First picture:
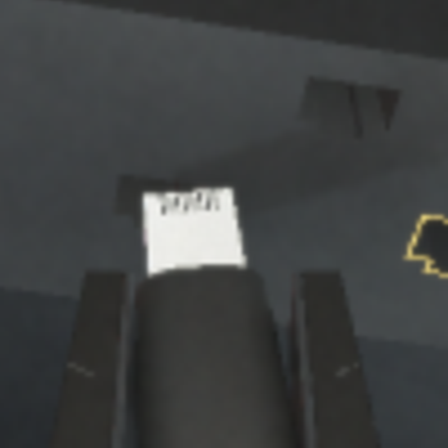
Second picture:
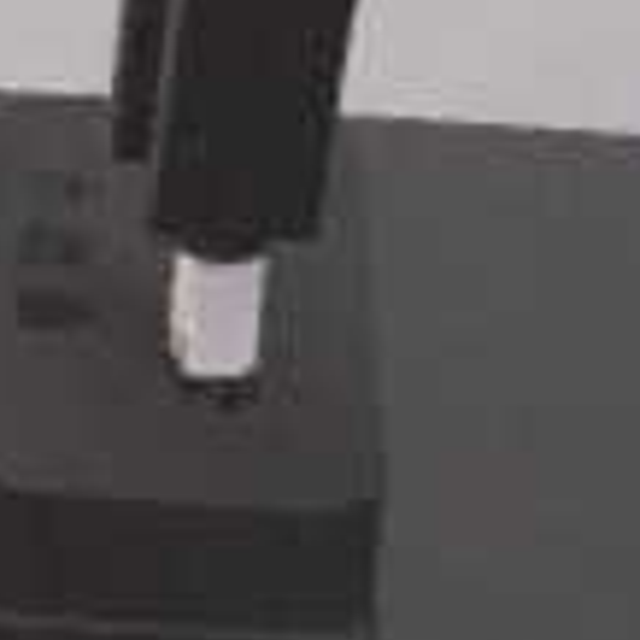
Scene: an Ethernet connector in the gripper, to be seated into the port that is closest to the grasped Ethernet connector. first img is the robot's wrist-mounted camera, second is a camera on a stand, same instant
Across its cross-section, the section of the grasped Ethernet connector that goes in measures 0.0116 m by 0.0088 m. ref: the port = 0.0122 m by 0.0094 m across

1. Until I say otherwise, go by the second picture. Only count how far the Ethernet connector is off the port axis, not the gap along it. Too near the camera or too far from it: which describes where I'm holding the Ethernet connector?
Too far from it.
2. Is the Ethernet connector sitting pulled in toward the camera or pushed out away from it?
Pushed out away from the camera, 3.6 mm.
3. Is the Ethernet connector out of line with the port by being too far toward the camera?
No
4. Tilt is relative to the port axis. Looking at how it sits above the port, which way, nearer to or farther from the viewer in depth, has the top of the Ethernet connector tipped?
Away from the viewer
